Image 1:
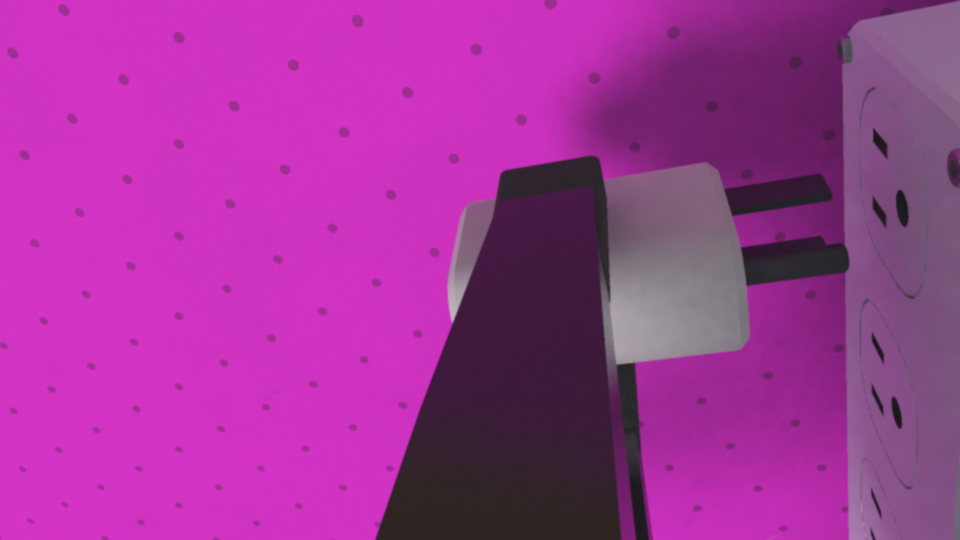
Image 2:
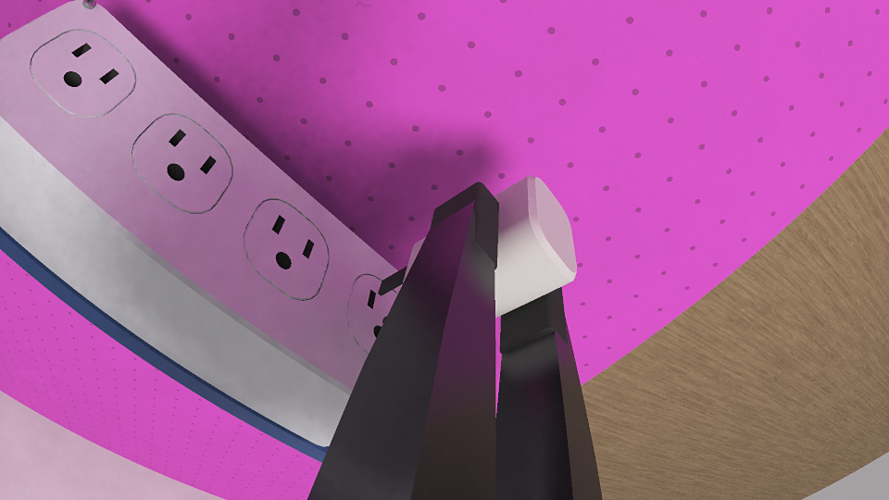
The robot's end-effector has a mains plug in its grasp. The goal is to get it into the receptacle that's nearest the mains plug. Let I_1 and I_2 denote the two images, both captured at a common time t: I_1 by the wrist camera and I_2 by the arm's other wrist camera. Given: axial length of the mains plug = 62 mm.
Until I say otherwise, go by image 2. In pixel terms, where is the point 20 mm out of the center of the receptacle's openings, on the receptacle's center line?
(425, 297)

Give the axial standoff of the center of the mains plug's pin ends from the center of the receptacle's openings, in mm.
9.1 mm

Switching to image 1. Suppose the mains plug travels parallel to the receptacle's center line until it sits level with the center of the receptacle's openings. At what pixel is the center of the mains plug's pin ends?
(896, 227)

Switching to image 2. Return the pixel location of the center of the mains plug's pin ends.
(390, 311)

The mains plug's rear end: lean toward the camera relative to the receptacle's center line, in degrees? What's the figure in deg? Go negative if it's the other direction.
0

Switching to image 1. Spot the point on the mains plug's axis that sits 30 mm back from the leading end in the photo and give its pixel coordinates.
(648, 263)

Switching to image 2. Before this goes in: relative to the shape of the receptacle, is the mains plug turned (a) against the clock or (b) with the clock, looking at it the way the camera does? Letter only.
b

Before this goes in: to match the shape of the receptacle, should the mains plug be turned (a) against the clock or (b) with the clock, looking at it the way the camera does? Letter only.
a

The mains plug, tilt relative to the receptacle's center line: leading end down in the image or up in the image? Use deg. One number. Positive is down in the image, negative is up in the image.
0

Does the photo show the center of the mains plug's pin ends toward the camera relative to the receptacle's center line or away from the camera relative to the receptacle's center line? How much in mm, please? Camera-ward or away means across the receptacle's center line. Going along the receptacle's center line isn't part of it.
Toward, 5.7 mm

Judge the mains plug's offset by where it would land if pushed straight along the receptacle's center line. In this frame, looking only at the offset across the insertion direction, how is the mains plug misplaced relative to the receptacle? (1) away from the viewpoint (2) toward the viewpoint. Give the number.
2

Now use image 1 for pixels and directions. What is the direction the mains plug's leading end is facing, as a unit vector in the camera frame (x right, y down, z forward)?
[0.97, -0.15, -0.22]

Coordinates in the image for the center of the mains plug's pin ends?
(836, 235)

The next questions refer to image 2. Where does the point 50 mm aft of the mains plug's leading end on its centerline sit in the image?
(519, 242)

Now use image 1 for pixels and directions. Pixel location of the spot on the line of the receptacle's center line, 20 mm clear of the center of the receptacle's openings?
(760, 211)

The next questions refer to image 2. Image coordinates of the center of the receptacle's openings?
(382, 320)

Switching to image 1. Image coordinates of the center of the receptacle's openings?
(889, 191)

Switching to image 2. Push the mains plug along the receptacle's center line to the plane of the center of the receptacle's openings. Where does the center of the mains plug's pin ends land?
(371, 321)

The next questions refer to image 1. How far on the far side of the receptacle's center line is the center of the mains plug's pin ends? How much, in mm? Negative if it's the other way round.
-1.0

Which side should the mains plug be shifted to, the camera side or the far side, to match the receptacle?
The far side, 1.0 mm.
